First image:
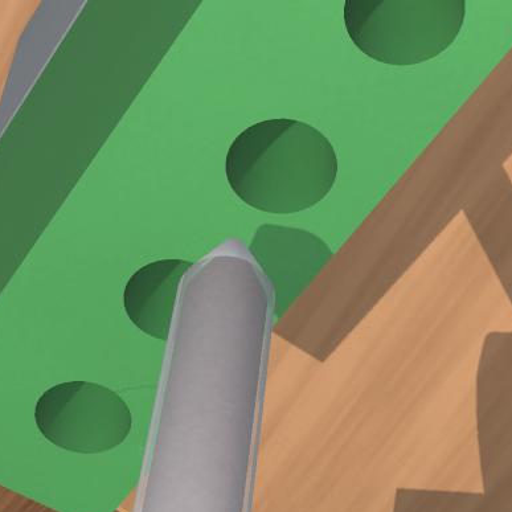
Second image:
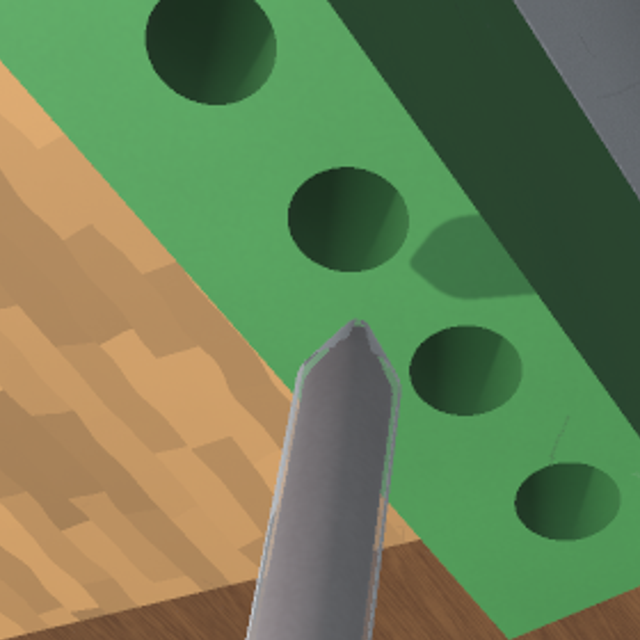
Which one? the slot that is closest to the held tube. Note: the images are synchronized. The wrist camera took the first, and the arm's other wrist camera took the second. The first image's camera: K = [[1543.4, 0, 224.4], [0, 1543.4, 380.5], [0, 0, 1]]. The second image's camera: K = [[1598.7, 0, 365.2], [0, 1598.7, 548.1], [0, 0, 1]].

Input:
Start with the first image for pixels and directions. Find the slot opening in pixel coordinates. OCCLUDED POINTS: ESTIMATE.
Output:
(281, 167)
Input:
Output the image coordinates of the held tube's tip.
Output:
(233, 247)
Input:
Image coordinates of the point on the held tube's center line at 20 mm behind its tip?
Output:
(216, 356)
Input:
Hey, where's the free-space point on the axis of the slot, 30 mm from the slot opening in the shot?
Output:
(276, 329)
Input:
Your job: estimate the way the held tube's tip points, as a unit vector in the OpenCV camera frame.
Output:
[0.09, -0.62, 0.78]
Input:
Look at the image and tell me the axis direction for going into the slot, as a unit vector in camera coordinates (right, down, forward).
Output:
[0.04, -0.65, 0.76]
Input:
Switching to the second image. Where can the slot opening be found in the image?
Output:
(348, 221)
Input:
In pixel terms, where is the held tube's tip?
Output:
(357, 329)
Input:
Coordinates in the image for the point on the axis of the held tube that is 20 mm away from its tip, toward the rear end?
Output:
(337, 459)
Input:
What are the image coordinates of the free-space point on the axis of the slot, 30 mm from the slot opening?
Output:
(331, 397)
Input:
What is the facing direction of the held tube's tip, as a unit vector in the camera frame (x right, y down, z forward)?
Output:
[0.09, -0.71, 0.70]
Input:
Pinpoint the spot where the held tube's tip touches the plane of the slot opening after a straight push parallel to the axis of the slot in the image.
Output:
(362, 270)
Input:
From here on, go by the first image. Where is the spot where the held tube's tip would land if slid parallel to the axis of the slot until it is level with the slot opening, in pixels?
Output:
(237, 193)
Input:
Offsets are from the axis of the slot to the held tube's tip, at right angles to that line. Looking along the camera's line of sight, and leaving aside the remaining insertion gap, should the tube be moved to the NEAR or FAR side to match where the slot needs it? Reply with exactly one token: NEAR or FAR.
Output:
NEAR
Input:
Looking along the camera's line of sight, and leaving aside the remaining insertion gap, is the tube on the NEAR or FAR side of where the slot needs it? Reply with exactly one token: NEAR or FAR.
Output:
FAR
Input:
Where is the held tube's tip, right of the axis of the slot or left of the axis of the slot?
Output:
Left
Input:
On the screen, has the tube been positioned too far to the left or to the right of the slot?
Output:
It has been positioned too far to the left.
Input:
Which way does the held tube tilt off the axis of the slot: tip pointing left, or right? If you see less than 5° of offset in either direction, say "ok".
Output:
ok
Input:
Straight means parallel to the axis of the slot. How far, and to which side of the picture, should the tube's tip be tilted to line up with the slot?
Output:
3° to the left
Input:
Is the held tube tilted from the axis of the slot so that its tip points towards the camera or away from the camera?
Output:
Away
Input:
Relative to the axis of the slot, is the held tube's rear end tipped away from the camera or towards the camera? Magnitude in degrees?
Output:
2° towards
